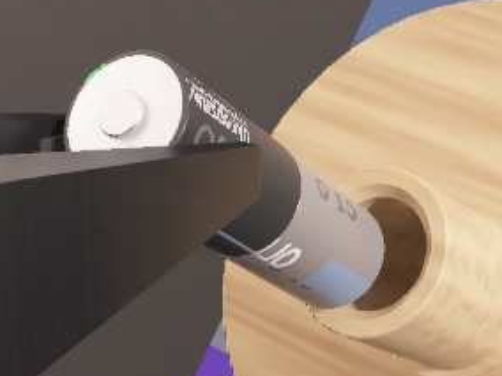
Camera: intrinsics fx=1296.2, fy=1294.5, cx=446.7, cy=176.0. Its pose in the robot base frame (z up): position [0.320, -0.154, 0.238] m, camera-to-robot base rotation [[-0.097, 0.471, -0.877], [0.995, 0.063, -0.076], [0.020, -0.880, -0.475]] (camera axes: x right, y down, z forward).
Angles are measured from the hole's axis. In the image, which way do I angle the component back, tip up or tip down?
Tip up

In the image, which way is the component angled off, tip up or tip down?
Tip down

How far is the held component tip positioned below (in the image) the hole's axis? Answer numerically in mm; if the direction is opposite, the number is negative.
3.7

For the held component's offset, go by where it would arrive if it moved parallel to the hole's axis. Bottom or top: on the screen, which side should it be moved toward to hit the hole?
top

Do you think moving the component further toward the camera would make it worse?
No

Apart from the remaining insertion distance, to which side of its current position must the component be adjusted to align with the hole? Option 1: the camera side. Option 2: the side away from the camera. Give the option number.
1

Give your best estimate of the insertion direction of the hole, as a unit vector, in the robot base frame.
[-0.64, 0.41, -0.65]

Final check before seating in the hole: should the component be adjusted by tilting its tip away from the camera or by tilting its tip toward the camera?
It should be adjusted by tilting its tip 5° toward the camera.

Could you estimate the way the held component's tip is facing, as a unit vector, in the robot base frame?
[-0.64, 0.30, -0.71]

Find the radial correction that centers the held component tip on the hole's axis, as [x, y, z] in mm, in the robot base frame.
[0.9, 5.7, 2.7]
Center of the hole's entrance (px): (369, 250)
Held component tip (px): (334, 255)
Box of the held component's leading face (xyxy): [284, 203, 384, 309]
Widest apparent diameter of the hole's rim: 119 px
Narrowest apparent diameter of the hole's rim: 98 px
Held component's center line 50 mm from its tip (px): (197, 164)
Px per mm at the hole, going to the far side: 4.4
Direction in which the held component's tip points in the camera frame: [0.35, 0.34, 0.87]
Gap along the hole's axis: 2.2 mm
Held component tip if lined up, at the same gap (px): (363, 247)
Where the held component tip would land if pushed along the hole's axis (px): (340, 258)
